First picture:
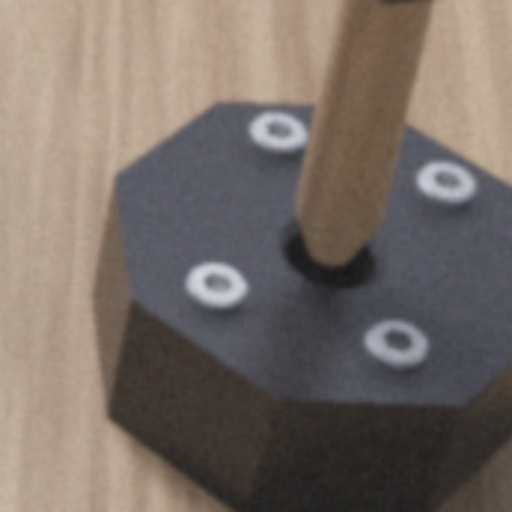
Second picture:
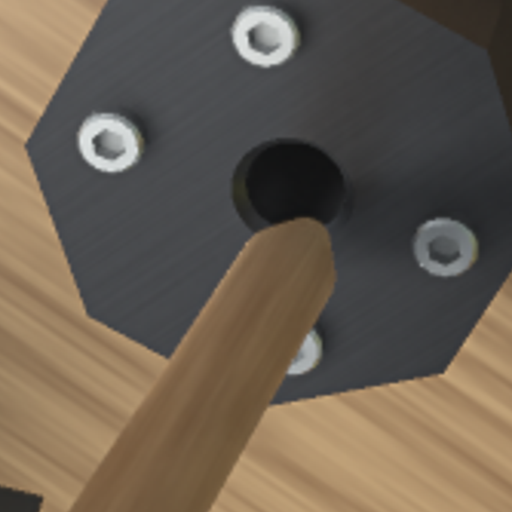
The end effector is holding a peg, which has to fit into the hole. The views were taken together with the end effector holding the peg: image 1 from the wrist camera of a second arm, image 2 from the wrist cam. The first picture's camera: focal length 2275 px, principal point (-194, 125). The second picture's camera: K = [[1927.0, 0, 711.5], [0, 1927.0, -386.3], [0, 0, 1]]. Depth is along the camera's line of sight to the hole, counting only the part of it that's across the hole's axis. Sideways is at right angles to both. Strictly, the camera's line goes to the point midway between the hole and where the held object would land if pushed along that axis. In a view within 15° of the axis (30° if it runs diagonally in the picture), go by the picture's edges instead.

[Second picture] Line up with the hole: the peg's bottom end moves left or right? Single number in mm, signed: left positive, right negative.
2.8

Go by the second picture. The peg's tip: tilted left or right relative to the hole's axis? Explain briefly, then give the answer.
Tip at (307, 239)
30 mm back along its center line: (169, 464)
If it were straight, that would be at (202, 479)
The difference has a component of 36.0 px left
At about 14.08 px/mm, that's 36.0 / 14.08 = 2.6 mm
Its rear end leans asin(2.6 / 30) = 5° that way, so its tip points right
So: Right

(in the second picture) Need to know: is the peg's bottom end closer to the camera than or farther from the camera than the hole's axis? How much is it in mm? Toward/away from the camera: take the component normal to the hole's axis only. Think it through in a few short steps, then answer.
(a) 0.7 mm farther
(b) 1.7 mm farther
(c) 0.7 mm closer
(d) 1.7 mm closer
The second picture: tip at (307, 239), hole at (292, 193)
The first picture: tip at (329, 251), hole at (333, 250)
Let g be the gap along the axis, d the offset away from the second picture's camera, and s the offset to the right in the second picture
s ≈ 2.8 mm
In the second picture it looks 2.9 mm out along the axis: 0.57 g + 0.82 d - 0.01 s = 2.9
In the first picture it looks -0.2 mm out along the axis: 0.74 g - 0.3 d - 0.6 s = -0.2
Solving: g = 2.7 mm, d = 1.7 mm
So: b

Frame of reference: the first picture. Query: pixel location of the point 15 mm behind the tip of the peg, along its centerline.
(357, 128)

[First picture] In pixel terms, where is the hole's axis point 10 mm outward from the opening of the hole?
(354, 176)

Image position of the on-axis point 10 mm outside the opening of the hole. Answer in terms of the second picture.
(261, 259)

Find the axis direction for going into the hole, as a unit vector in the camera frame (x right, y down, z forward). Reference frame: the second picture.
[0.05, -0.26, 0.97]

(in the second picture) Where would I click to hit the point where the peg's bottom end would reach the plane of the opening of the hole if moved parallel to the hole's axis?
(314, 221)

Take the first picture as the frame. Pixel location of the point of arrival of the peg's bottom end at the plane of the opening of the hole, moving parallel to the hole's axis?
(324, 270)
